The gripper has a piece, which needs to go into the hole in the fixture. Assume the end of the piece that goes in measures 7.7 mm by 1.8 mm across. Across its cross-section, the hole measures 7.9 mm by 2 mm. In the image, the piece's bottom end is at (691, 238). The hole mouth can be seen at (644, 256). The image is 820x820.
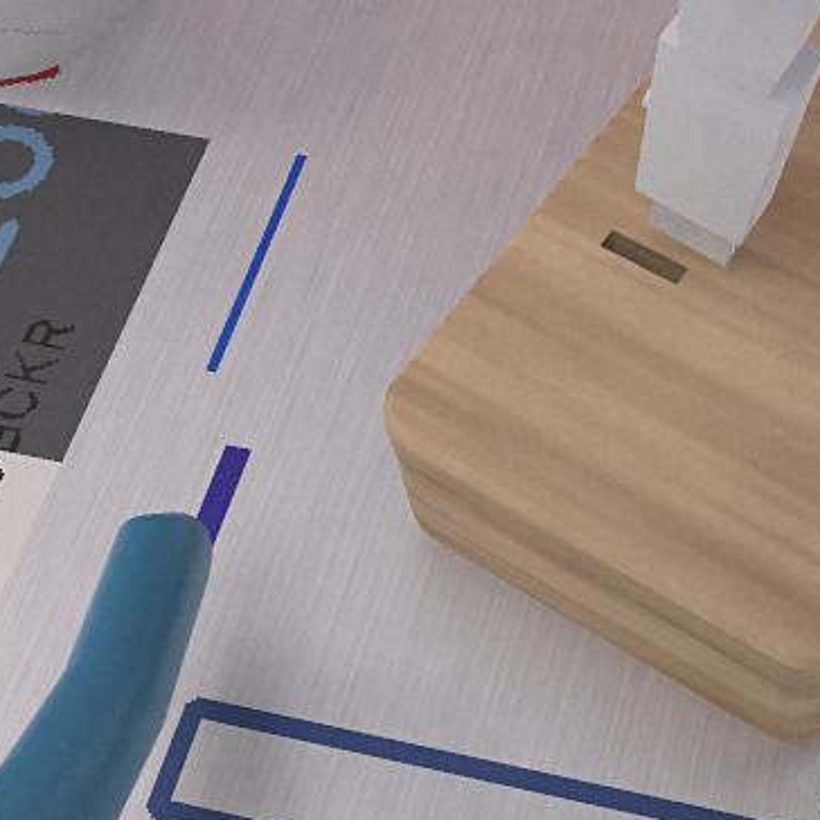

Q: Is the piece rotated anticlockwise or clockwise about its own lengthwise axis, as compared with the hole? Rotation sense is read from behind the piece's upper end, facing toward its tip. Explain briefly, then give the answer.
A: Across its tip, its midline runs from (652, 217) to (730, 259)
Matched to the hole, that would run from (654, 215) to (728, 261)
So it's rolled about 3° anticlockwise
Final answer: Anticlockwise

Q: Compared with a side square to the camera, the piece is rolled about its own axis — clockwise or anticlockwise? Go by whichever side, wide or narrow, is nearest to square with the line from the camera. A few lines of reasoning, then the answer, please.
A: Across its tip, its midline runs from (652, 217) to (730, 259)
Square to the camera, that would run from (648, 226) to (734, 250)
So it's rolled about 16° clockwise
Final answer: Clockwise

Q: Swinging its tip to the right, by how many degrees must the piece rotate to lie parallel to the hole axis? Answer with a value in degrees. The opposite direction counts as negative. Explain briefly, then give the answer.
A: Tip at (691, 238)
20 mm back along its center line: (732, 88)
If it were straight, that would be at (692, 74)
The difference has a component of 39.1 px to the right
At about 13.39 px/mm, that's 39.1 / 13.39 = 2.9 mm
Its upper end leans asin(2.9 / 20) = 8° that way, so its tip points to the left
Final answer: 8

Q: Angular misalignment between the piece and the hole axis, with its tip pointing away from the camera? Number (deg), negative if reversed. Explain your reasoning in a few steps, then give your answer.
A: Tip at (691, 238)
20 mm back along its center line: (732, 88)
If it were straight, that would be at (692, 74)
The difference has a component of 12.9 px nearer to the camera
At about 10.14 px/mm, that's 12.9 / 10.14 = 1.3 mm
Its upper end leans asin(1.3 / 20) = 4° that way, so its tip points further from the camera
Final answer: 4

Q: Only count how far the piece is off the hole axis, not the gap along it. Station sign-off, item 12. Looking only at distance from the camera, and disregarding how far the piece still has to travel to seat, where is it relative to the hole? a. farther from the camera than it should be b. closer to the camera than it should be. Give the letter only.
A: a

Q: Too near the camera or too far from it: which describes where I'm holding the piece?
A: Too far from it.

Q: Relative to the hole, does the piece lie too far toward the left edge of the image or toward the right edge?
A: It lies too far toward the right edge.

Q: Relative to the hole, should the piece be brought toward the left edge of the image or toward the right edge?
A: It should be brought toward the left edge.
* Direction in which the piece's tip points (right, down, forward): [-0.12, 0.42, 0.90]
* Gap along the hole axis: 1.3 mm
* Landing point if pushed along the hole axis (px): (691, 247)
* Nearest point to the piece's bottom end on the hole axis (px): (643, 247)
